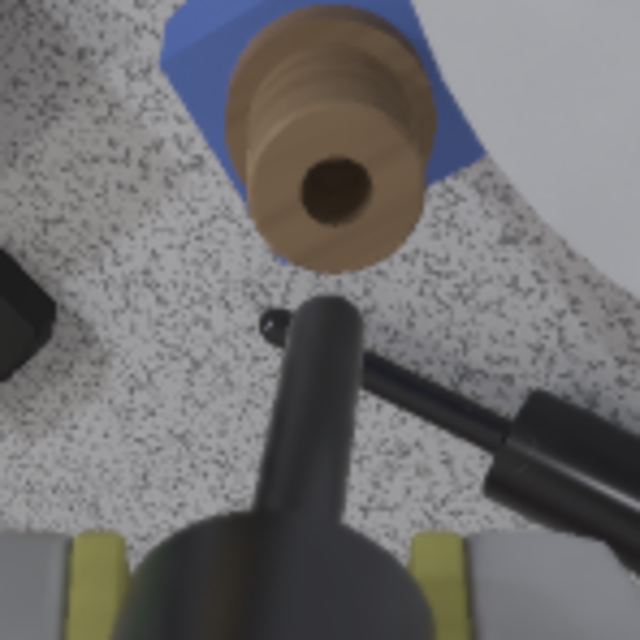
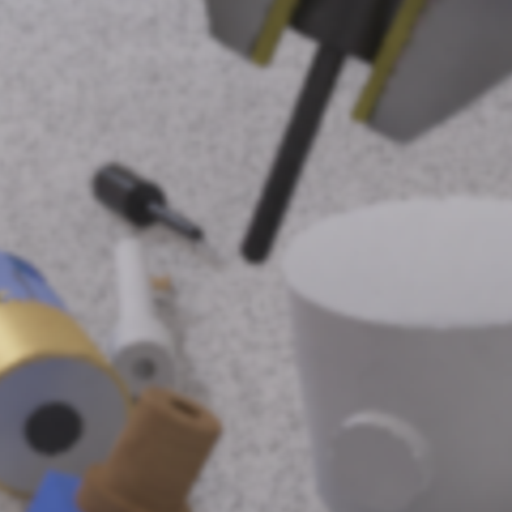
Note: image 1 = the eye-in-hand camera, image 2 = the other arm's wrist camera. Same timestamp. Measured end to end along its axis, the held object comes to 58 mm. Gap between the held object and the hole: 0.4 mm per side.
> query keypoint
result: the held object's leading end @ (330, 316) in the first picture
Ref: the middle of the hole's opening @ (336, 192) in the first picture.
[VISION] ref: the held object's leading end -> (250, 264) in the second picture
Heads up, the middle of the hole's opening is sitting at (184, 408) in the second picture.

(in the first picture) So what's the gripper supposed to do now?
Swing the held object's back end 6° right, pivoting on its leading end. Move the held object 1.2 mm right and 1.0 mm away from the camera. Then slide it straight in.
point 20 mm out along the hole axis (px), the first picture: (347, 300)
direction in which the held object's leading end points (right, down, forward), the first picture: [0.10, -0.57, 0.81]
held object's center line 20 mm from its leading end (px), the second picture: (298, 139)
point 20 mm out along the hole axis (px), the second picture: (243, 294)
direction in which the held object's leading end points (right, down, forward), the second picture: [-0.39, 0.89, 0.22]
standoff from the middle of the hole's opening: 24.5 mm
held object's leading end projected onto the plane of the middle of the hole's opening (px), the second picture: (178, 402)
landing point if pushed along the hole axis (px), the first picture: (319, 180)
